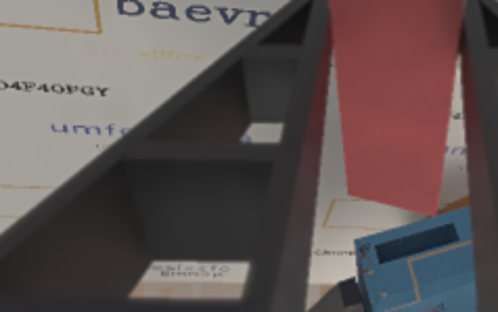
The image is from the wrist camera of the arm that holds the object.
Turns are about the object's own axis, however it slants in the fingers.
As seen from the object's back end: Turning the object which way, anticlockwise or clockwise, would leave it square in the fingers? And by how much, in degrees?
14° anticlockwise
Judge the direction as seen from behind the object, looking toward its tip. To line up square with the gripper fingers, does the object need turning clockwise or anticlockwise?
Anticlockwise
